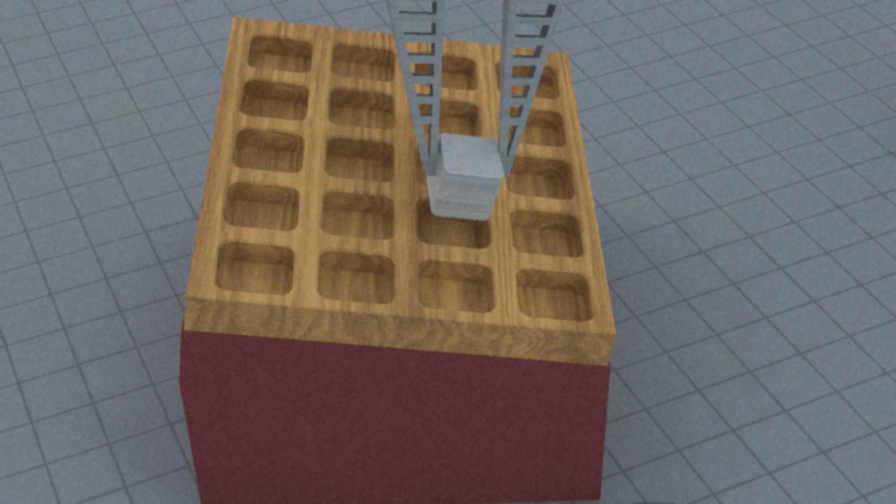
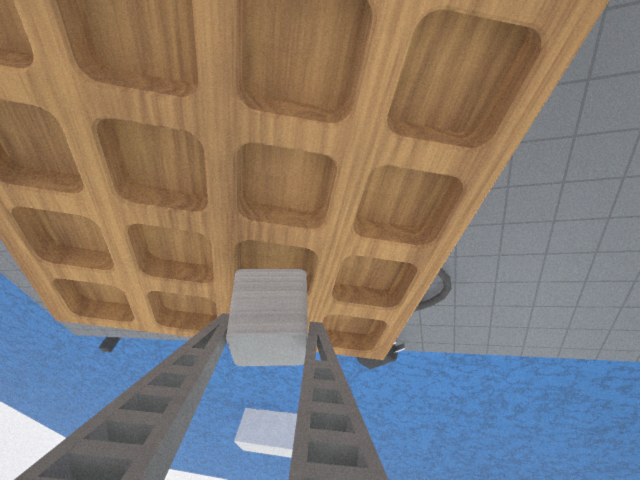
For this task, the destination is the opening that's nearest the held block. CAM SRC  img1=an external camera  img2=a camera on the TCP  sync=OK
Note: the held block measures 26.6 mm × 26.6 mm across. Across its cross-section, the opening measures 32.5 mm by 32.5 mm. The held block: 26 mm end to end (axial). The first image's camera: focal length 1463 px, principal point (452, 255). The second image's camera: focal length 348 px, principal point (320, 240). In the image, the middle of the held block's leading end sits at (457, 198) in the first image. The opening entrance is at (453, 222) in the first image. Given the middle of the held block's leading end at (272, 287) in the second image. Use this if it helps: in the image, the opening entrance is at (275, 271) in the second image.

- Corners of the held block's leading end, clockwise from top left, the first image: (426, 176), (480, 182), (488, 221), (432, 215)
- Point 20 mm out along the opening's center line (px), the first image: (459, 187)
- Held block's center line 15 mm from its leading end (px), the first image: (465, 174)
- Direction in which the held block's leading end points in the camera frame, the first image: [-0.24, 0.71, 0.67]
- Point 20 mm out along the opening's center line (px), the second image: (268, 311)
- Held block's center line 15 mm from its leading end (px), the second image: (270, 322)
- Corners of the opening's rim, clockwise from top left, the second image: (236, 239), (318, 251), (307, 298), (236, 289)
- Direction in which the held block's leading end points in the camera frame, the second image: [-0.04, -0.76, 0.65]
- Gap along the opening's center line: 11.1 mm
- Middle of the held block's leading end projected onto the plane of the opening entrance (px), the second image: (276, 266)
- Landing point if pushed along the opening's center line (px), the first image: (453, 218)

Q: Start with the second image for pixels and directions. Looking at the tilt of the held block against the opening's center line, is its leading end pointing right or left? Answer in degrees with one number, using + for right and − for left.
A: -6

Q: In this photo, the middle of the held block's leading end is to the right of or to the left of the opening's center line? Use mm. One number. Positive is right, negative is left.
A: +0.1

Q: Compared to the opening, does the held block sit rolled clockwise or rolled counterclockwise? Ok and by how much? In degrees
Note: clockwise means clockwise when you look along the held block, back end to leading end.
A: 6° counterclockwise

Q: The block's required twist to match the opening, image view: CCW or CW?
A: CW

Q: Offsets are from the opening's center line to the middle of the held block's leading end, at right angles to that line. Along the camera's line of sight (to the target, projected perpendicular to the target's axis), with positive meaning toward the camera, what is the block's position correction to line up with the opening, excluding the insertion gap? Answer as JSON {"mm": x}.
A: {"mm": -3.3}

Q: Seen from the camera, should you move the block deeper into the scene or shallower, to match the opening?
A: Deeper

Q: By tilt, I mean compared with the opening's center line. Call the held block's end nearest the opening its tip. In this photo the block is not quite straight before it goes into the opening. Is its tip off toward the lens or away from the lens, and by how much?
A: Toward the lens, 4°
